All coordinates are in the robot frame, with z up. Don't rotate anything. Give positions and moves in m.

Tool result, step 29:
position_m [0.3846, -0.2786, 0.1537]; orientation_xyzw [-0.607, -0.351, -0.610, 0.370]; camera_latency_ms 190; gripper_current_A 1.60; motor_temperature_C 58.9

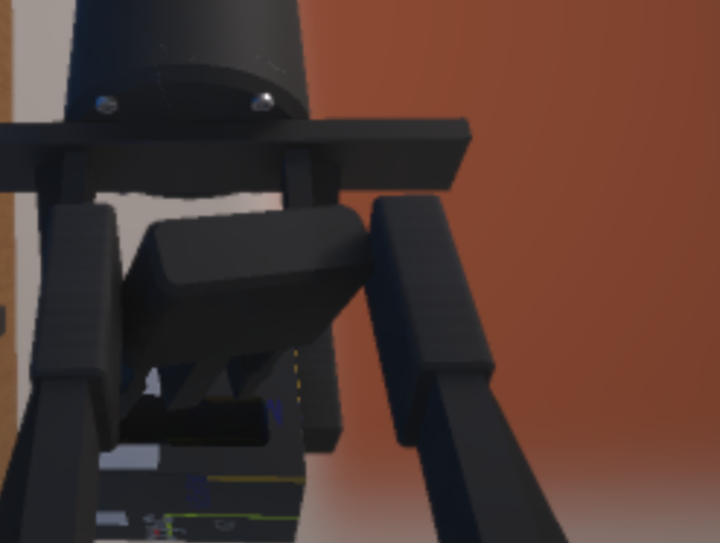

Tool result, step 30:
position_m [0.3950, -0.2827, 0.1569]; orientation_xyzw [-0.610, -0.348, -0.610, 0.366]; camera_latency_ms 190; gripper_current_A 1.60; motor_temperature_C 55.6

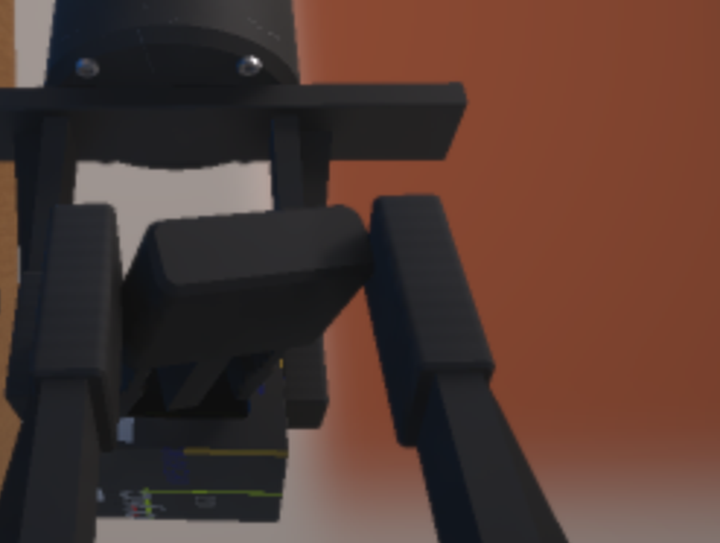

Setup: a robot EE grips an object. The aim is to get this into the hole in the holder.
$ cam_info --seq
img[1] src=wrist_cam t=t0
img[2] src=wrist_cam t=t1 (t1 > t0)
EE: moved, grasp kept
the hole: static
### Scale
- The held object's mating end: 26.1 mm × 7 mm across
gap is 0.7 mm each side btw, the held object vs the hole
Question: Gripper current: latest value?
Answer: 1.60 A
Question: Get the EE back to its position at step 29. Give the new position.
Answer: [0.3846, -0.2786, 0.1537]
